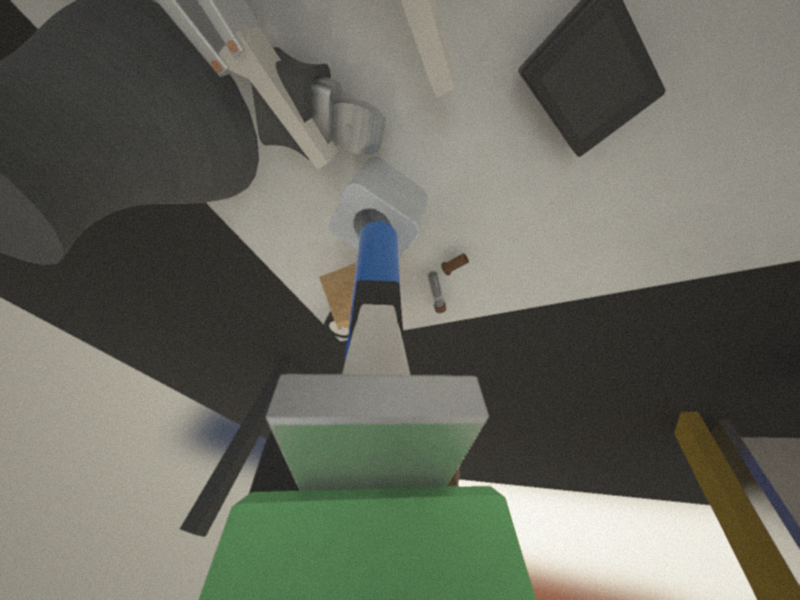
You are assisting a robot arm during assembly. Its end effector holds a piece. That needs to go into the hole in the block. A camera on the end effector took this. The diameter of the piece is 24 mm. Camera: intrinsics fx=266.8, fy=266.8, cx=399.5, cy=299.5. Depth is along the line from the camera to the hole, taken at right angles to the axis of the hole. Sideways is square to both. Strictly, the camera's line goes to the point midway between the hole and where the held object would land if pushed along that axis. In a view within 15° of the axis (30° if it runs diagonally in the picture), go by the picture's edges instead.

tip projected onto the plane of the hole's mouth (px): [382, 230]
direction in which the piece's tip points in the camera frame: [-0.04, -0.73, 0.68]
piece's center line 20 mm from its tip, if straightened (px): [370, 255]
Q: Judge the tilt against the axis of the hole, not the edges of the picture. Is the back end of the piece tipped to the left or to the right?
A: right
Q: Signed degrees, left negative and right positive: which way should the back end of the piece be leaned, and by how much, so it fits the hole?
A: -13°
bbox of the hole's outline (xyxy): [352, 209, 390, 245]
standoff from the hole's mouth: 8.9 mm
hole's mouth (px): [371, 228]
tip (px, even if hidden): [378, 237]
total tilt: 13°
